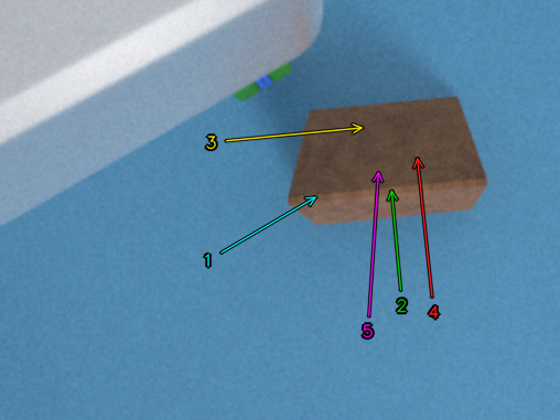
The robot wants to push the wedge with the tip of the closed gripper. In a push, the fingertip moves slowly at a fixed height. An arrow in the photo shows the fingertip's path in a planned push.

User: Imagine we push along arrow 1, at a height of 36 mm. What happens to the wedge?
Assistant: It slides along with almost no turn.
